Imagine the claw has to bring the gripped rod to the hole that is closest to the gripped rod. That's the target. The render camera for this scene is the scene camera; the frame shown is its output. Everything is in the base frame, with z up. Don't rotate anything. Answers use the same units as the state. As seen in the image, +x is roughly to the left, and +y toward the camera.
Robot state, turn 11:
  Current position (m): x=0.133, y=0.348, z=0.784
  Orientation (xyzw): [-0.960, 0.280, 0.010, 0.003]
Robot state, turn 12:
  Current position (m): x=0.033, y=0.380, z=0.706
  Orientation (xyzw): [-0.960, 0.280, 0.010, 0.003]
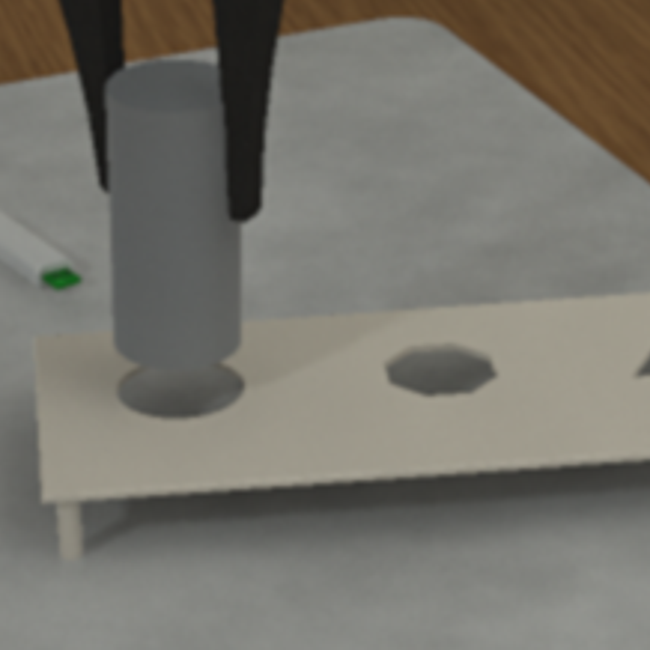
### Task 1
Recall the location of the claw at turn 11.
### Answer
x=0.133, y=0.348, z=0.784
